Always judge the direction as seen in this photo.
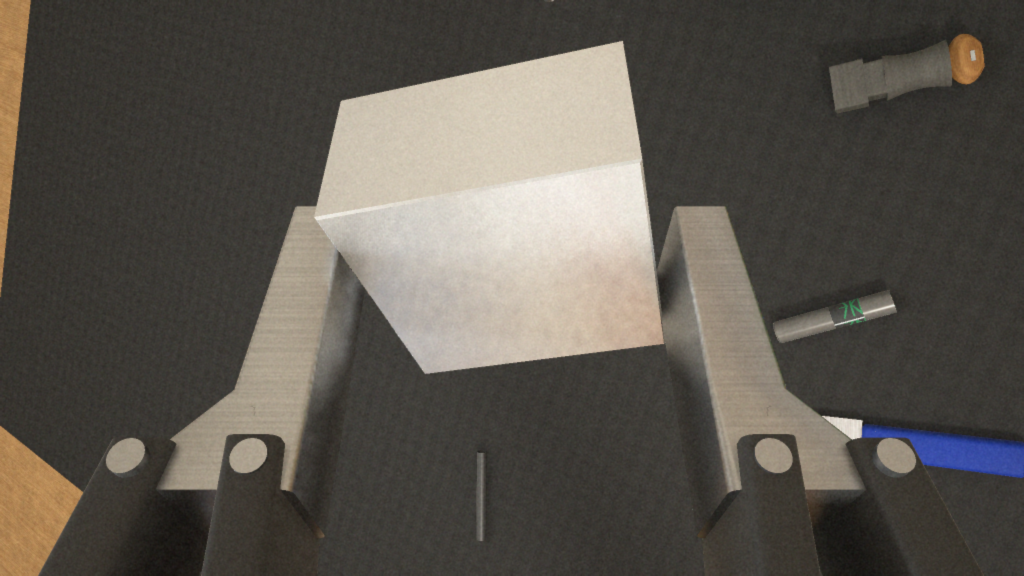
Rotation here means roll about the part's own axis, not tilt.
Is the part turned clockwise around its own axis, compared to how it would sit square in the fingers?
no
